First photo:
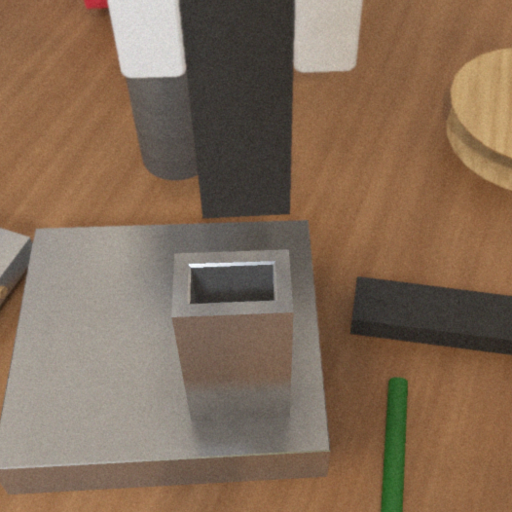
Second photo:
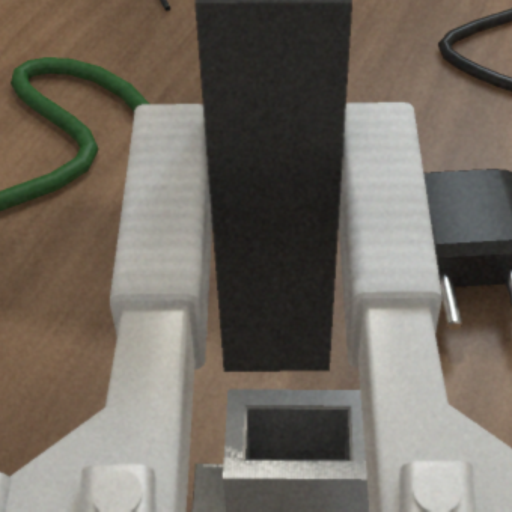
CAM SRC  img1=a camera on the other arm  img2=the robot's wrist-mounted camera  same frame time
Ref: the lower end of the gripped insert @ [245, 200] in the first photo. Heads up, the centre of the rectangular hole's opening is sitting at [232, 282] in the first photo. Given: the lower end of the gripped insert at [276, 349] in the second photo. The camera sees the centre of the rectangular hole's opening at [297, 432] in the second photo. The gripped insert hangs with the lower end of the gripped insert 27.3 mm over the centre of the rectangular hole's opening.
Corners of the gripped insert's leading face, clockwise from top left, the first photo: [202, 187], [286, 183], [290, 214], [202, 218]
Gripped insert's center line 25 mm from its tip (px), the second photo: [275, 254]
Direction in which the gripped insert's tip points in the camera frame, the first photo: [-0.04, 0.61, 0.79]
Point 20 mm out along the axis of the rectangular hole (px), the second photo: [299, 374]
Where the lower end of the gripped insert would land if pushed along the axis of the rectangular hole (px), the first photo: [249, 282]
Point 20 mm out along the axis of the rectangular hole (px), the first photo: [228, 224]
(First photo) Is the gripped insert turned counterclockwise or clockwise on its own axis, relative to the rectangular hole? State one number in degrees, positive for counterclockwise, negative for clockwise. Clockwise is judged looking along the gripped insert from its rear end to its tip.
1.3
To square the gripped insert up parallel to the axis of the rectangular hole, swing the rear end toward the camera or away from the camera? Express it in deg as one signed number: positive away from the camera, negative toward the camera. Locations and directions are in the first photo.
0.0
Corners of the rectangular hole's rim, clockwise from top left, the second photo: [247, 407], [348, 408], [350, 459], [245, 457]
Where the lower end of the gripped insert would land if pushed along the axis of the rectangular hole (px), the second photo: [277, 431]
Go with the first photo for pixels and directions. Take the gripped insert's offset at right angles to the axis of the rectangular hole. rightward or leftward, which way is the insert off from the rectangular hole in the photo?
rightward
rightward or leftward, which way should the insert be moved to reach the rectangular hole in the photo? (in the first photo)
leftward
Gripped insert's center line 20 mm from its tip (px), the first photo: [242, 125]
